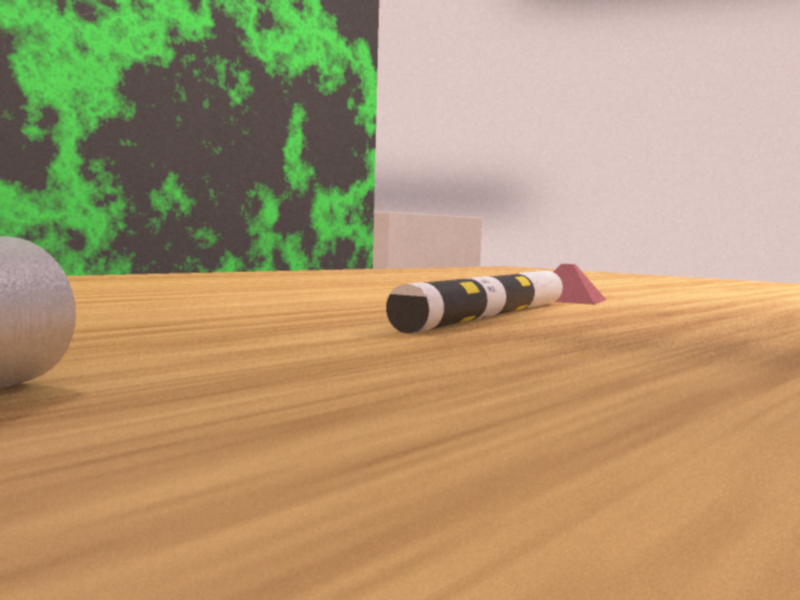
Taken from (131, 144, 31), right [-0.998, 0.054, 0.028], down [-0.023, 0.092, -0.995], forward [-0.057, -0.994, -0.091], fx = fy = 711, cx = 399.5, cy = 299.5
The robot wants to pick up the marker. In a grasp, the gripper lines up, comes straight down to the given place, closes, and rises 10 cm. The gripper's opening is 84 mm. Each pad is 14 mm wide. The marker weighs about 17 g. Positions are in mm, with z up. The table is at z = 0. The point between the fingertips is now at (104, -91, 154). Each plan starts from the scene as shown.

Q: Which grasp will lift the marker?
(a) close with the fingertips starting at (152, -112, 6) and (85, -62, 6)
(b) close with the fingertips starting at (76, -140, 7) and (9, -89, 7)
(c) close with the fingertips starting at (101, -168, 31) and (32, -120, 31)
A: (a)

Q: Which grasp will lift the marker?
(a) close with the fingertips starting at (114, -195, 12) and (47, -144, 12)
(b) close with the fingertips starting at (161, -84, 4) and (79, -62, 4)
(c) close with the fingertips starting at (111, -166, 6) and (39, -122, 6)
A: (c)

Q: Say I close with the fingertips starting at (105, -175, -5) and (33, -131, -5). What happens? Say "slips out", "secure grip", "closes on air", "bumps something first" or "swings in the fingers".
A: bumps something first

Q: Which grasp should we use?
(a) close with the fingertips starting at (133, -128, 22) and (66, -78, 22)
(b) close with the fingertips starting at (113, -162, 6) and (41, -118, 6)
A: (b)

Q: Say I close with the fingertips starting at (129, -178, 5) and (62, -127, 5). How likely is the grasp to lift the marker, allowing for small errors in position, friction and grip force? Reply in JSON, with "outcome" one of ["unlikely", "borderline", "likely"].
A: {"outcome": "likely"}
